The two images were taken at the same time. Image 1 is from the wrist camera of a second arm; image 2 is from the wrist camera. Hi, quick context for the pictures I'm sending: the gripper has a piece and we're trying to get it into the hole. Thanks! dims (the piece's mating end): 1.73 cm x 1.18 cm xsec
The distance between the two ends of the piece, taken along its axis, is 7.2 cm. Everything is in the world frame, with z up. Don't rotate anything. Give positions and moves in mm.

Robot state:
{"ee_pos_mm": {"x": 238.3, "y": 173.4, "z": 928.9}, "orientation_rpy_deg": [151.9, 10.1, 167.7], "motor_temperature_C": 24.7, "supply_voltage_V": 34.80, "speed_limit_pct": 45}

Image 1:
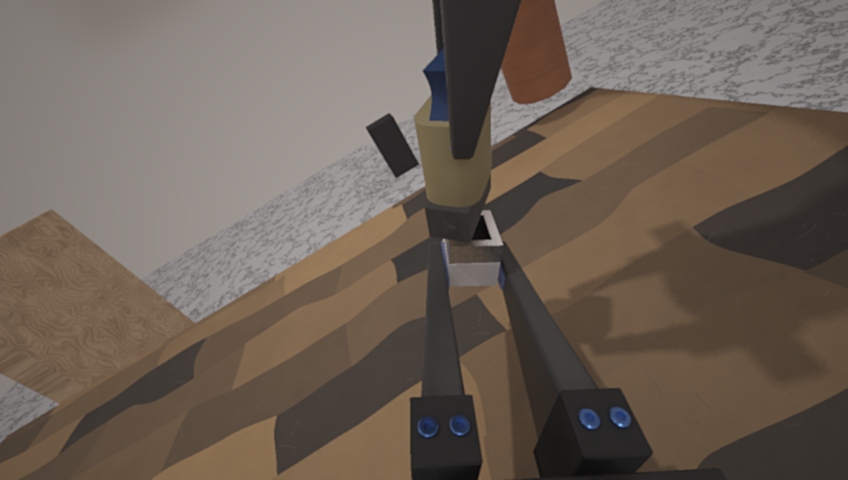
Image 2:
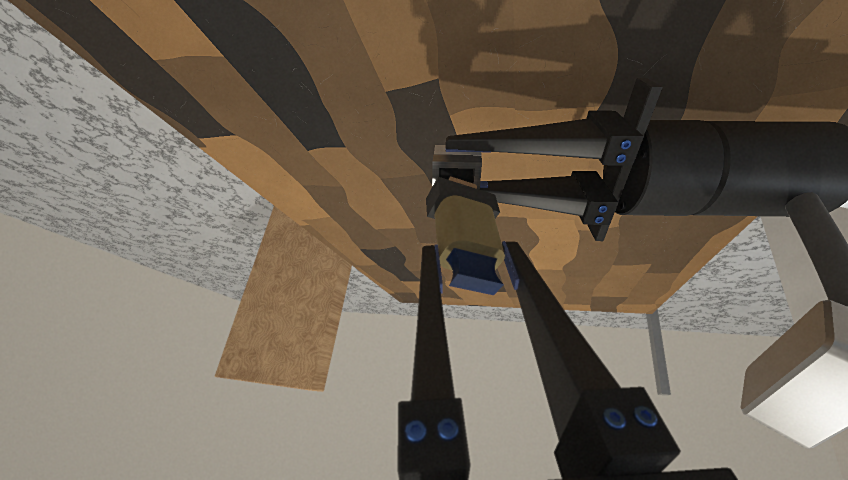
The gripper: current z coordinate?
928.9
